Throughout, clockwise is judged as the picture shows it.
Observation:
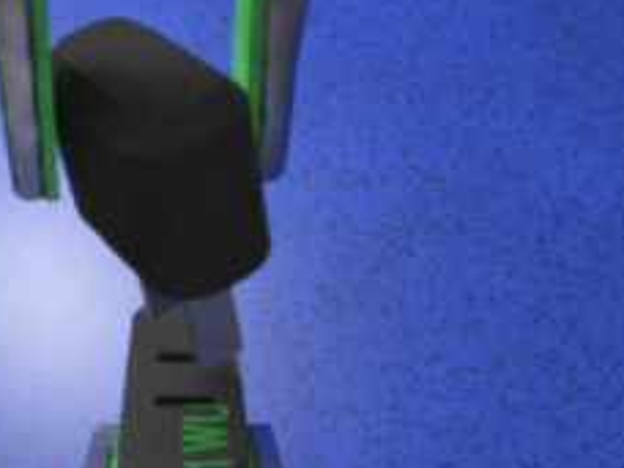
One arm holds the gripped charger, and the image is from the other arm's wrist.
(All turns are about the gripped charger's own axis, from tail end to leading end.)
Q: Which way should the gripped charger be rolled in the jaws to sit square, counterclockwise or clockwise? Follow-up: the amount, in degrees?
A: Clockwise, 24 degrees
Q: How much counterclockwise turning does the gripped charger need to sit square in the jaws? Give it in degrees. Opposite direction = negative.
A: -24
